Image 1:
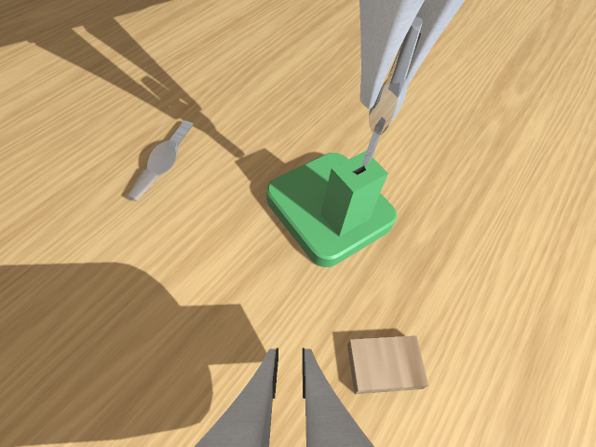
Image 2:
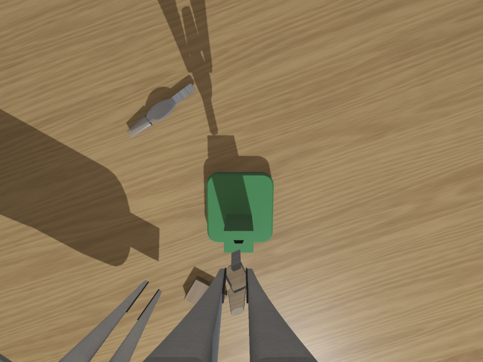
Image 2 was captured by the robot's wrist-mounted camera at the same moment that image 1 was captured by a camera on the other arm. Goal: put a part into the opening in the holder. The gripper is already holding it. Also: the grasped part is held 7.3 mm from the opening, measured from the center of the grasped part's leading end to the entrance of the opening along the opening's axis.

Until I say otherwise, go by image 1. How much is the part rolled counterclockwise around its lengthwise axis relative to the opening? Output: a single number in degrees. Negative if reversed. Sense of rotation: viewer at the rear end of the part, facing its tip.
24
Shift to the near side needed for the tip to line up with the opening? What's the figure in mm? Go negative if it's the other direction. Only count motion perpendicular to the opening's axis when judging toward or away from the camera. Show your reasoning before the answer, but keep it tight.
Image 1: tip at (366, 162), opening at (359, 170)
Image 2: tip at (236, 251), opening at (238, 241)
Let g be the gap along the axis, d the offset away from image 1's camera, and s the offset to the right in image 1
s ≈ 1.4 mm
In image 1 it looks 3.2 mm out along the axis: 0.67 g + 0.74 d = 3.2
In image 2 it looks 5.2 mm out along the axis: 0.39 g - 0.57 d + 0.73 s = 5.2
Solving: g = 7.3 mm, d = -2.3 mm
Final answer: -2.3
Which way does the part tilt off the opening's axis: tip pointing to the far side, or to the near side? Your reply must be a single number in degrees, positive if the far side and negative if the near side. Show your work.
Tip at (366, 162)
30 mm back along its center line: (392, 89)
If it were straight, that would be at (390, 89)
The difference has a component of 1.3 px to the far side
At about 2.31 px/mm, that's 1.3 / 2.31 = 0.6 mm
Its rear end leans asin(0.6 / 30) = 1° that way, so its tip points to the near side
Final answer: -1
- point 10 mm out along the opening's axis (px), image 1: (366, 151)
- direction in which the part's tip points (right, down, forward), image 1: [-0.10, 0.56, 0.82]
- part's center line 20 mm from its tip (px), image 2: (236, 270)
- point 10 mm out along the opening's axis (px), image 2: (238, 249)
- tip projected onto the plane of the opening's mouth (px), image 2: (236, 246)
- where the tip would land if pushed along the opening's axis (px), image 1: (362, 176)
